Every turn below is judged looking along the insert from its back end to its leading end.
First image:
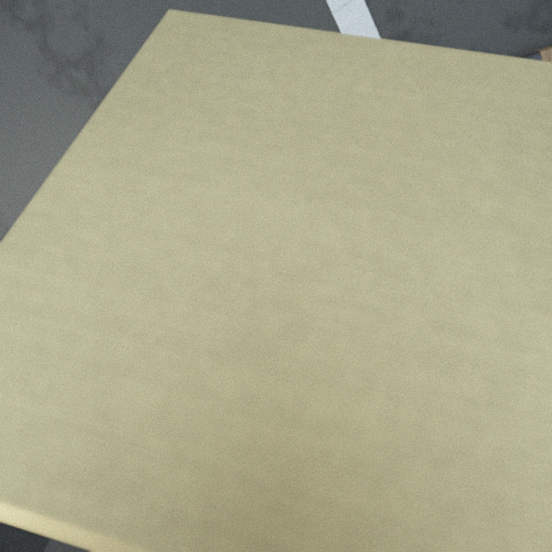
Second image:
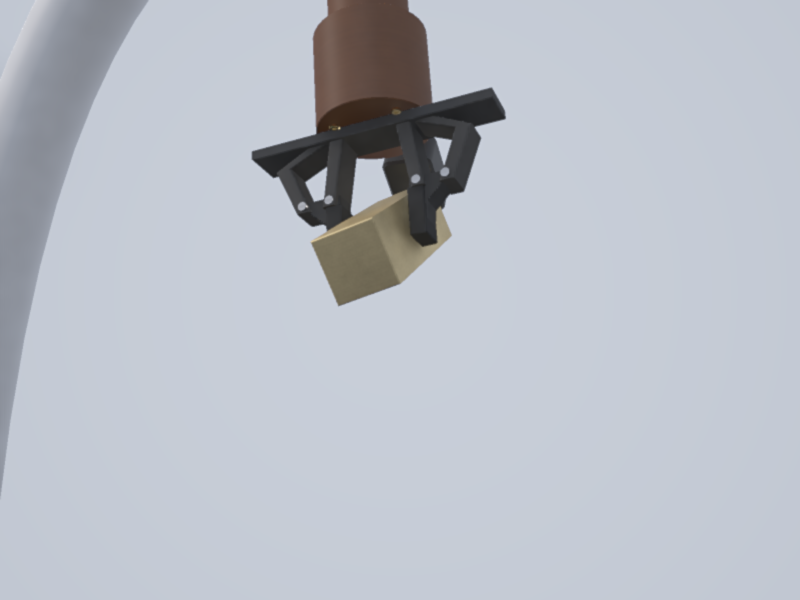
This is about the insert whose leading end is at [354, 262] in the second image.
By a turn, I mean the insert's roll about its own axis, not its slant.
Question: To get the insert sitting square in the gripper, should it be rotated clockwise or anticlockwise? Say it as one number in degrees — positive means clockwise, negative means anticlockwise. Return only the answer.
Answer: -8
